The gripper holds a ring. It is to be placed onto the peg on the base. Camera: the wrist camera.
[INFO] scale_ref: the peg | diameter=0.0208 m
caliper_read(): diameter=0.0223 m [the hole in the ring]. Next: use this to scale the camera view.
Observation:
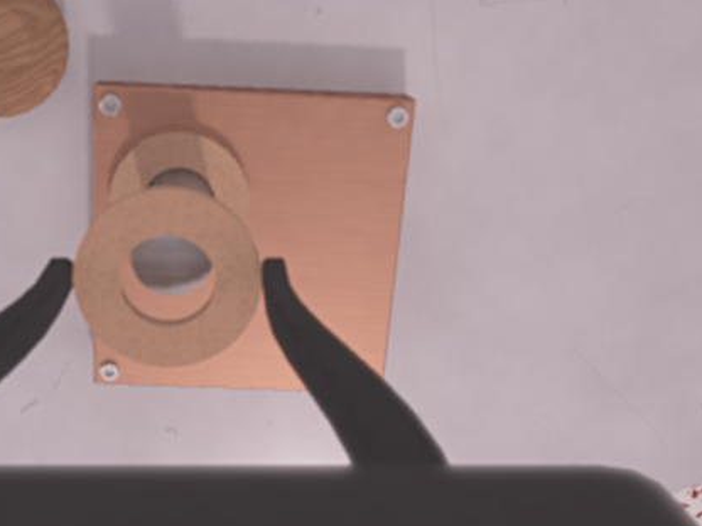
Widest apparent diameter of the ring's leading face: 185 px
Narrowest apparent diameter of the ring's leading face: 173 px
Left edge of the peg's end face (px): (130, 251)

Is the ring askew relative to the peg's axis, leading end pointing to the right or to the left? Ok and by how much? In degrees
0°
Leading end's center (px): (168, 275)
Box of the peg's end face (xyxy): [130, 217, 213, 296]
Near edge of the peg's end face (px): (177, 218)
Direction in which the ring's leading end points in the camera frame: [-0.02, -0.32, 0.95]
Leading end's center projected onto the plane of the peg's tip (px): (171, 258)
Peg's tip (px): (171, 257)
